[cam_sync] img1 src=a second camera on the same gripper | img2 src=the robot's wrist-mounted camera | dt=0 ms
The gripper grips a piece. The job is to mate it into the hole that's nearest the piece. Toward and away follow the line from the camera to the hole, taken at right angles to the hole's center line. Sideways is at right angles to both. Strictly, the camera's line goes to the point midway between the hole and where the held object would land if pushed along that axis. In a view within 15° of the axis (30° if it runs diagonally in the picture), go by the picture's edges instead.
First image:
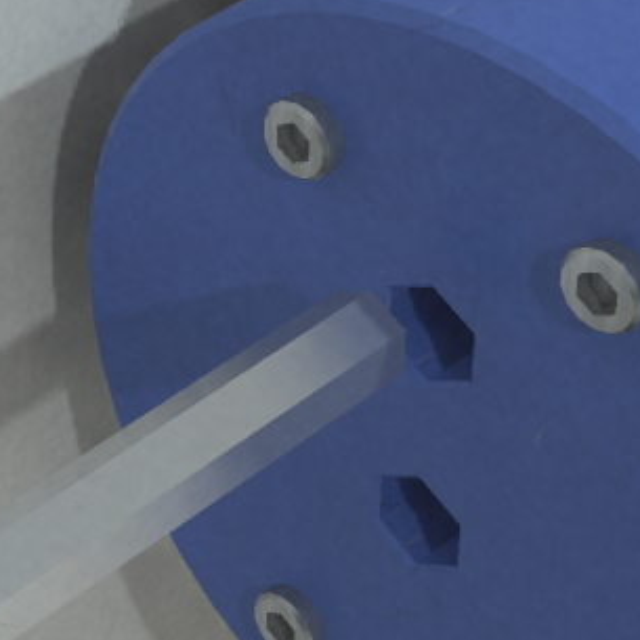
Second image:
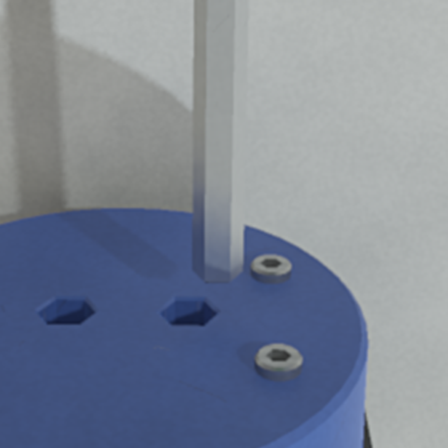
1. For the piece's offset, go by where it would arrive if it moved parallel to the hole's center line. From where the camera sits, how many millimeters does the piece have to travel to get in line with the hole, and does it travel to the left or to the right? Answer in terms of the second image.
3.0 mm, to the left
